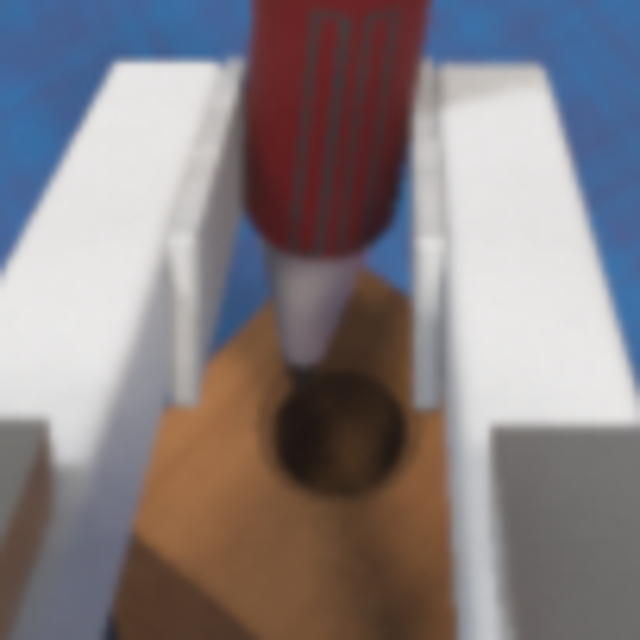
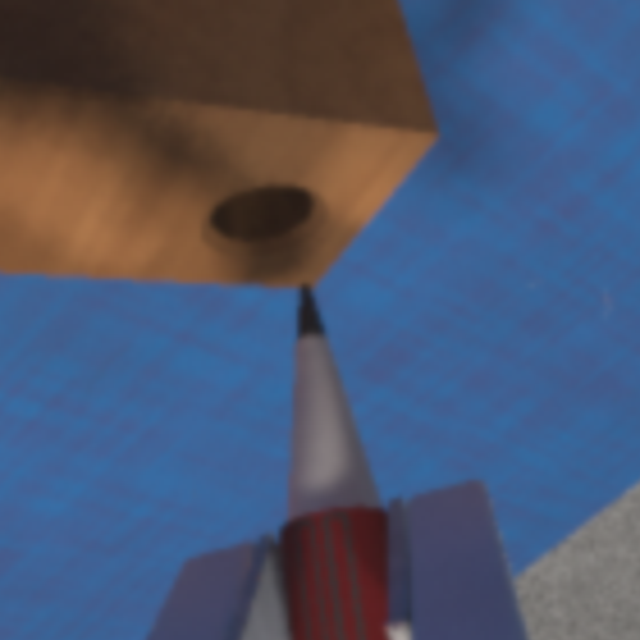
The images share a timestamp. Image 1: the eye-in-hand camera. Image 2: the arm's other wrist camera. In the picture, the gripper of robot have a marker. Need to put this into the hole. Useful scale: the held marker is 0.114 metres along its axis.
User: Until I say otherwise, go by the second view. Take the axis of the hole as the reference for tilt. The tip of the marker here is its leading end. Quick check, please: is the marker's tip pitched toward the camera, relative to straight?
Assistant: Yes
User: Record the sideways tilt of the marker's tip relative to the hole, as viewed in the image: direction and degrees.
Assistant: Right, 5°
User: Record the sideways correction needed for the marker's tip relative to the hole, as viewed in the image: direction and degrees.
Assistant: Left, 5°
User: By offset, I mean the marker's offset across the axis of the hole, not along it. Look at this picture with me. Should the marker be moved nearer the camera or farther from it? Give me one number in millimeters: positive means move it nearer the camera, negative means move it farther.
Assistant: -4.3 mm
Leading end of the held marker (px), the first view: (297, 391)
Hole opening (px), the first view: (339, 423)
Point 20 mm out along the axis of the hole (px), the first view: (336, 312)
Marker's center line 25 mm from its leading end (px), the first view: (315, 232)
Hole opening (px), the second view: (264, 222)
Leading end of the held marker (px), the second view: (304, 286)
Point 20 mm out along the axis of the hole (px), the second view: (295, 358)
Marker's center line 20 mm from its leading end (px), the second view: (325, 438)
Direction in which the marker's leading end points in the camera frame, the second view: [-0.14, -0.90, 0.42]
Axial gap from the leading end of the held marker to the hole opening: 12.8 mm
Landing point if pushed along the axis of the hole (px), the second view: (284, 199)
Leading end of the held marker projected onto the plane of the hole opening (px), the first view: (301, 459)
